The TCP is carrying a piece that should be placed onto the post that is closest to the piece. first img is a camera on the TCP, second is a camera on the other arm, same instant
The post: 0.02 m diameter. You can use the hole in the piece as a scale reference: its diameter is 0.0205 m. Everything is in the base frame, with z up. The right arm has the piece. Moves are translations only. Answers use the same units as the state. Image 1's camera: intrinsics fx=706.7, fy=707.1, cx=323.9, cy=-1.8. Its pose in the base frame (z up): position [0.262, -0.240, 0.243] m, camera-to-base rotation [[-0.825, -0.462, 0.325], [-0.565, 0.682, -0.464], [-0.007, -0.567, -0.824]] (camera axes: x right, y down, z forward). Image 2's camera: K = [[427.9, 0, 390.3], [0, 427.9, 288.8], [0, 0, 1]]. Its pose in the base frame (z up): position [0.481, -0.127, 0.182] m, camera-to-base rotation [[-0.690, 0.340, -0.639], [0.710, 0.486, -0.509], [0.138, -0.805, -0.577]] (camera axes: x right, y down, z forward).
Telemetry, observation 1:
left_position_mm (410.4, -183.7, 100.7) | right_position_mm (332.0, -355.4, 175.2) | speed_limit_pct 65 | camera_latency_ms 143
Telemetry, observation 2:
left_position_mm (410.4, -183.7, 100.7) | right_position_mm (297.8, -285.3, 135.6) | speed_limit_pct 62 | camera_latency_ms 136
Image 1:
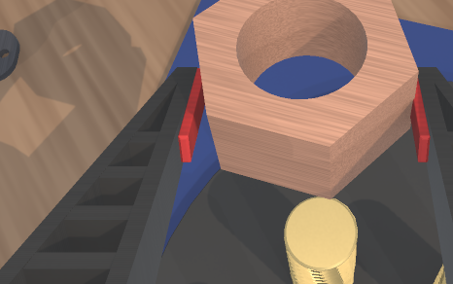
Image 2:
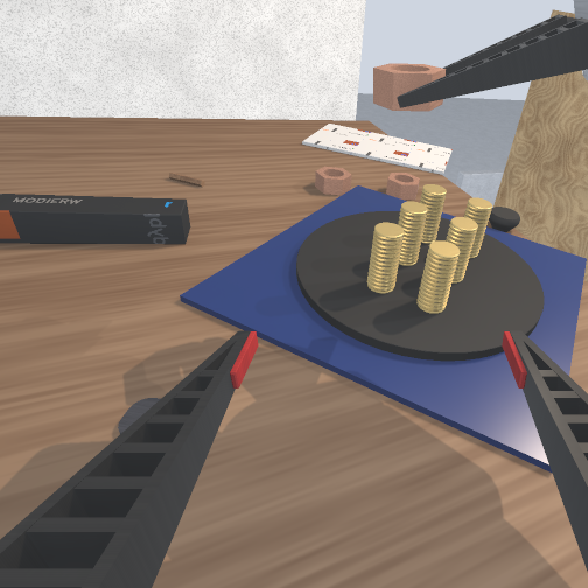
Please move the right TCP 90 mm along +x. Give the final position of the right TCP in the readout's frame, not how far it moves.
(387.8, -285.3, 135.6)
